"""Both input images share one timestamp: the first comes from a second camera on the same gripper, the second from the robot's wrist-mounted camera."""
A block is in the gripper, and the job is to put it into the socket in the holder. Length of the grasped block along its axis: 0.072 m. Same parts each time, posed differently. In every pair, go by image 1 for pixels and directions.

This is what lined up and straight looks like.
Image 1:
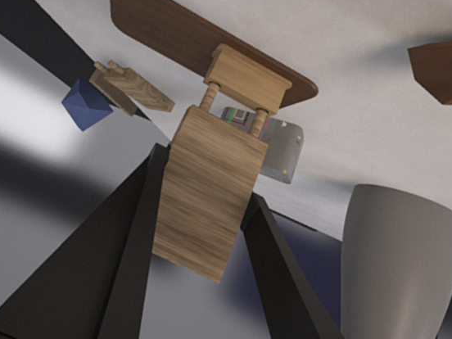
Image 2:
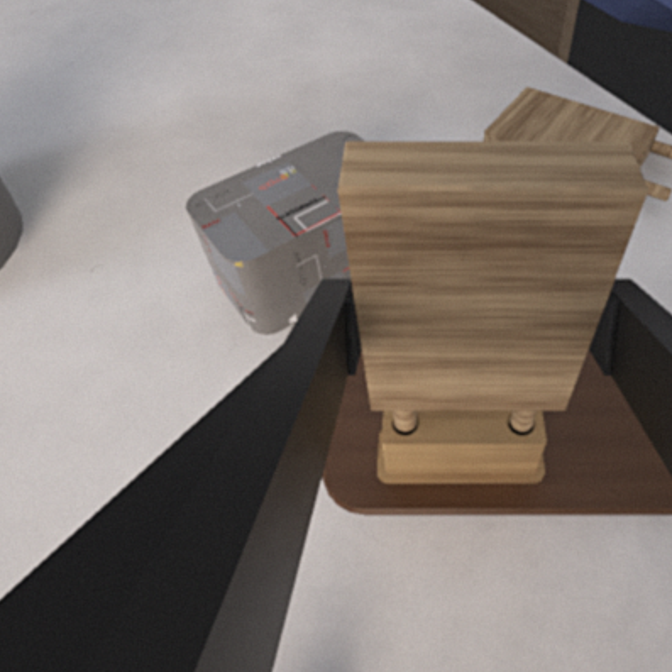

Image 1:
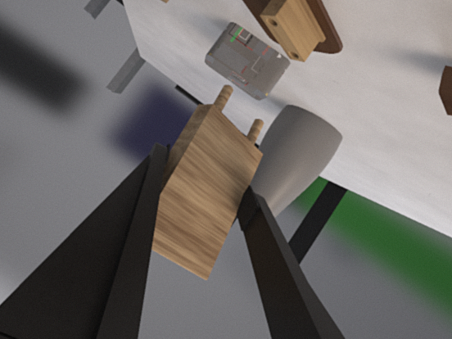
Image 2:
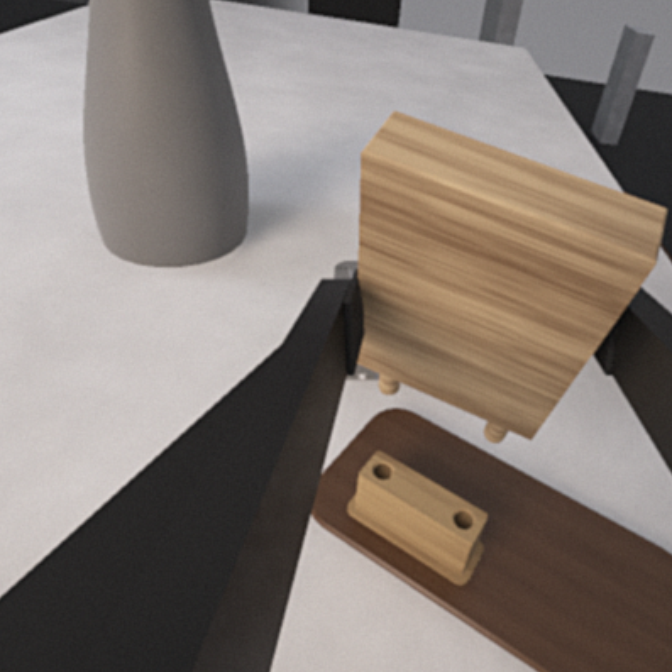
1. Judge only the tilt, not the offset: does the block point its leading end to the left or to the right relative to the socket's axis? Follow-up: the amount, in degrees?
7° left

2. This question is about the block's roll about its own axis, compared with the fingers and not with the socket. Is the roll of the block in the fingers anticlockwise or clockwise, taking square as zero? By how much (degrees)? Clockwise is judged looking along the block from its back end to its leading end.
23° clockwise

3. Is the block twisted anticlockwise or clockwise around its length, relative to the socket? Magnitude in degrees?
9° anticlockwise

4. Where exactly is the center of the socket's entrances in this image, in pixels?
[283, 39]

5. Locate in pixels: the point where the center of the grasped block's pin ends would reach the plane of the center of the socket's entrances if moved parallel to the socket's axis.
[291, 39]

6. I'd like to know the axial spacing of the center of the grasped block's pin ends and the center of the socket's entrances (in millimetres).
40.0

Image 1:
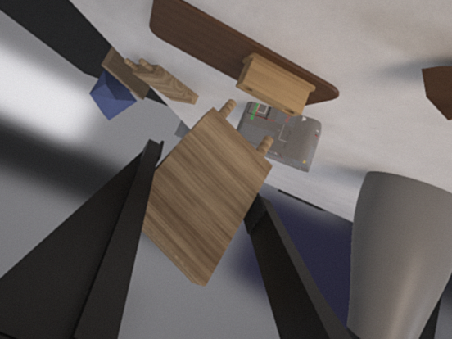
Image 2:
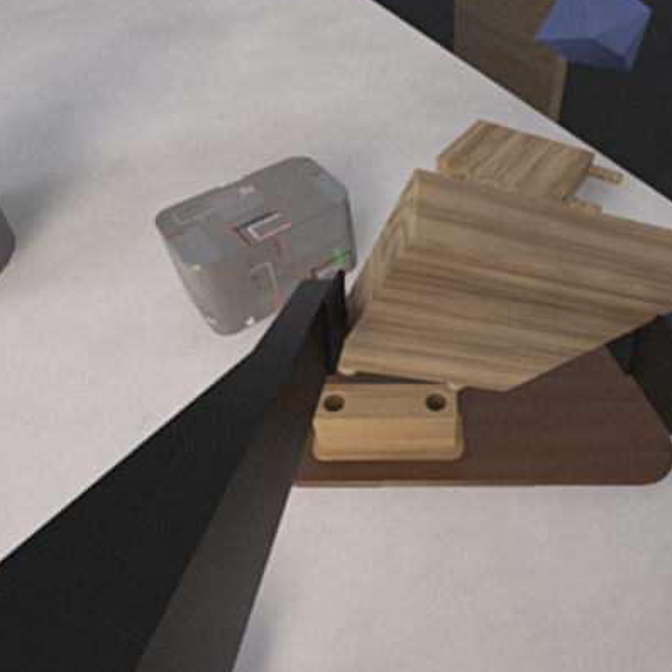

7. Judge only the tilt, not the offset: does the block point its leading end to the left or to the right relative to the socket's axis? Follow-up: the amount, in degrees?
10° right

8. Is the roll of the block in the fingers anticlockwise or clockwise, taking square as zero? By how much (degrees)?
3° clockwise

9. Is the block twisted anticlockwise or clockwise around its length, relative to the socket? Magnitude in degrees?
0°

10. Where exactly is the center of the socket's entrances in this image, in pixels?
[267, 100]

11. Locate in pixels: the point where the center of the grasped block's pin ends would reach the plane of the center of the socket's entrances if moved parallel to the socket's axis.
[261, 95]

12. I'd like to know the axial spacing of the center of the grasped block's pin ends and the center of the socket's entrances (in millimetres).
14.5
